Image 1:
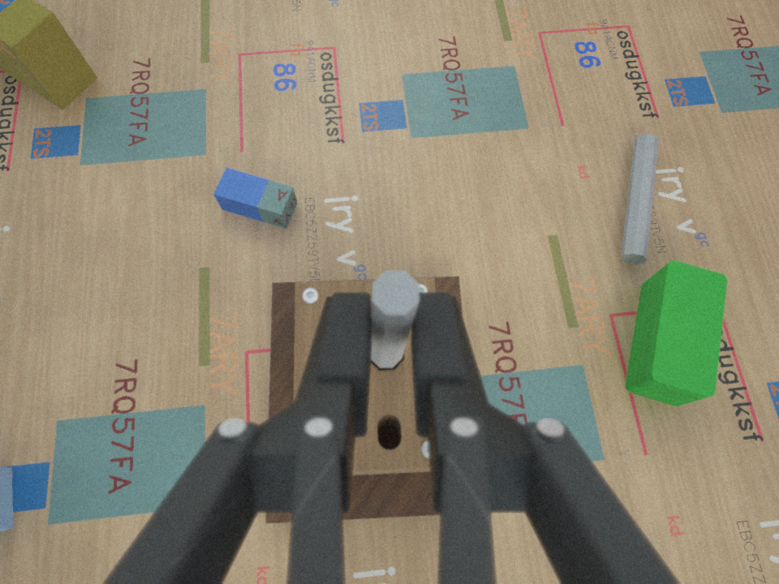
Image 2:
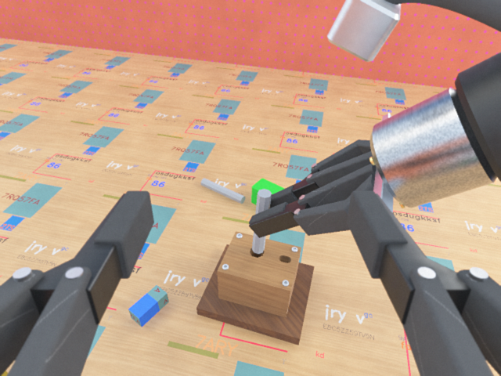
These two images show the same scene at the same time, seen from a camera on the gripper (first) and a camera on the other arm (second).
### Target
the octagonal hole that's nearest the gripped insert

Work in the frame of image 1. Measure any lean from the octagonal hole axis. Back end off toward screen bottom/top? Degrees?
Toward screen bottom, 2°

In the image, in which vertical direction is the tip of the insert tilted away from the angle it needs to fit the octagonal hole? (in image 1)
Up

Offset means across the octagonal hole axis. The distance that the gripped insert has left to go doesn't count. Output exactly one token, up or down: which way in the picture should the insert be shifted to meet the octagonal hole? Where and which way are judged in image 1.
up
